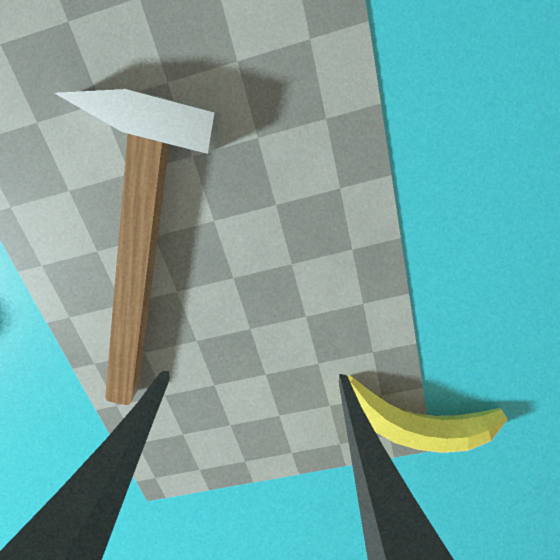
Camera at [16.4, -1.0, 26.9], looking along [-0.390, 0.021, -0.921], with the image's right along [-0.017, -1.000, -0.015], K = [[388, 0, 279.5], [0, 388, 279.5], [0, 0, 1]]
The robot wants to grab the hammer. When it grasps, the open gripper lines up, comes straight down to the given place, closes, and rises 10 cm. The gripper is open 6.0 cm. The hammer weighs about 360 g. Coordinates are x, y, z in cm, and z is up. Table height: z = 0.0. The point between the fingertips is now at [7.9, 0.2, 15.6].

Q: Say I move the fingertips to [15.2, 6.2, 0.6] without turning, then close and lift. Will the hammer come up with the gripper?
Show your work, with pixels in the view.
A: Open fingertips: [128, 136] and [221, 137]
Their height above the table: 0.6 cm
Way in: clear.
The fingers overlap it by 1.8 cm from their tips.
Width at the pads: 5.3 cm
Once gripped, the pads press on it about 15° from head-on.
Weight: about 360 g
Center of mass: [152, 143], 1.1 cm horizontally from the middle of where it's gripped
The pads can hold that.
Answer: Yes.

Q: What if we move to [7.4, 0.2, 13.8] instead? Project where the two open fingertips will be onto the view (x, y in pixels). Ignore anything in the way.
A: [183, 357] and [332, 360]

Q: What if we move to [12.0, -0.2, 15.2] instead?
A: [171, 261] and [356, 264]

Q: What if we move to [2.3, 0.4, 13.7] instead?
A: [193, 449] and [325, 452]

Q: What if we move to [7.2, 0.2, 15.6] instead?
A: [171, 389] and [338, 393]

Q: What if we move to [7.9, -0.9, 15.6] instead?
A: [201, 374] and [371, 377]

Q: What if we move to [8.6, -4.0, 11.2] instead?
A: [287, 300] and [421, 302]

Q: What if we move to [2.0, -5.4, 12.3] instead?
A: [318, 431] and [441, 433]

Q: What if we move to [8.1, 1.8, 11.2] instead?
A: [162, 312] and [293, 314]
